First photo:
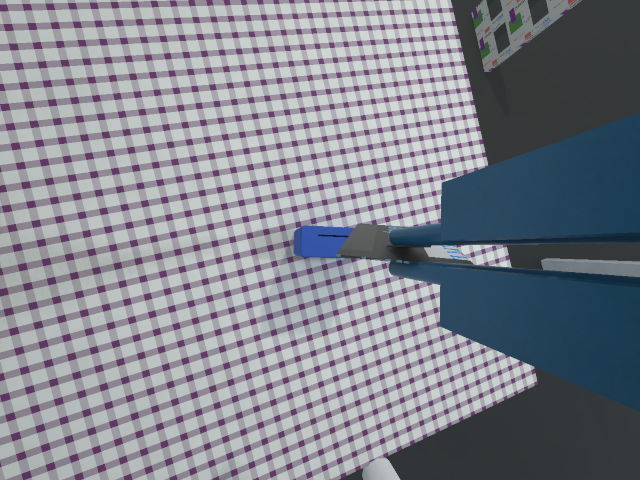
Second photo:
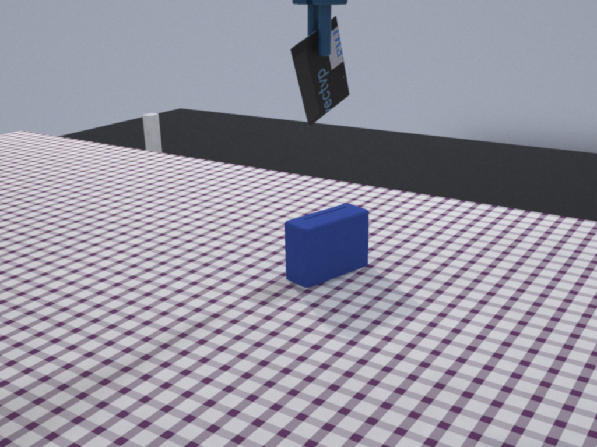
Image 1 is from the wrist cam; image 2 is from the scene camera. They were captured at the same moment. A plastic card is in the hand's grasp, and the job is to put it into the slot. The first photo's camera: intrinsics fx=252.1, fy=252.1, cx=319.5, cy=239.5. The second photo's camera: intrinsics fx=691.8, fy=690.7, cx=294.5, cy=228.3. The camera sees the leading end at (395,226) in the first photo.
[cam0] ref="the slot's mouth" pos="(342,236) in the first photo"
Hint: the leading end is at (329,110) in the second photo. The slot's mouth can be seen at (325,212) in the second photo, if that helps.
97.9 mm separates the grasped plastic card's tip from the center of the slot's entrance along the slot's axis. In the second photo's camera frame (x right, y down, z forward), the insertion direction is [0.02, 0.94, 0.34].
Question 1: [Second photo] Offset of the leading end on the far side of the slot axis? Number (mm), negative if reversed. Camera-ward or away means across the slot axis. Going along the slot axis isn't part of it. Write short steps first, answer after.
The second photo: leading end at (329,110), slot at (325,212)
The first photo: leading end at (395,226), slot at (342,236)
Let g be the gap along the axis, d the offset away from the second photo's camera, and s the offset to the right in the second photo
s ≈ 4.2 mm
In the second photo it looks 95.3 mm out along the axis: 0.95 g + 0.32 d = 95.3
In the first photo it looks 38.6 mm out along the axis: 0.31 g + 0.76 d + 0.57 s = 38.6
Solving: g = 97.7 mm, d = 7.8 mm
Answer: +7.8
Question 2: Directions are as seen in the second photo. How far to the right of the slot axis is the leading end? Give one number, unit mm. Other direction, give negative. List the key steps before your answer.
Leading end at (329,110), slot at (325,212)
Gap along the axis ≈ 97.9 mm
Pushed straight in, it lands at (330,210)
Its miss has a component of 4.3 px to the right
Scale that way ≈ 1.03 px/mm
Offset = 4.3 / 1.03 = 4.2 mm
Answer: +4.2
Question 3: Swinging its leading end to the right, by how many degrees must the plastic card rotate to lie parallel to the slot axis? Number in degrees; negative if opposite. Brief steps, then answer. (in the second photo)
Leading end at (329,110)
50 mm back along its center line: (320,67)
If it were straight, that would be at (329,55)
The difference has a component of 8.5 px to the left
At about 1.12 px/mm, that's 8.5 / 1.12 = 7.6 mm
Its back end leans asin(7.6 / 50) = 9° that way, so its leading end points to the right
Answer: -9
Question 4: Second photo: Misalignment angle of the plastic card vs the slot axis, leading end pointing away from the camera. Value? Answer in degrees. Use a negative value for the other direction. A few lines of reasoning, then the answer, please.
If it were straight, the plastic card would be seen about 80° from end-on
It's seen about 50° from end-on
Its back end leans 80 - 50 = 30° nearer to the camera, so its leading end points further from the camera
Answer: +30
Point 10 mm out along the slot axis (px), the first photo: (345,235)
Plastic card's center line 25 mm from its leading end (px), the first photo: (396,233)
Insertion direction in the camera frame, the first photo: [-0.22, 0.03, 0.97]
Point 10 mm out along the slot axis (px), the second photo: (325,203)
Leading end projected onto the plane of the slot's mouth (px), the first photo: (349,234)
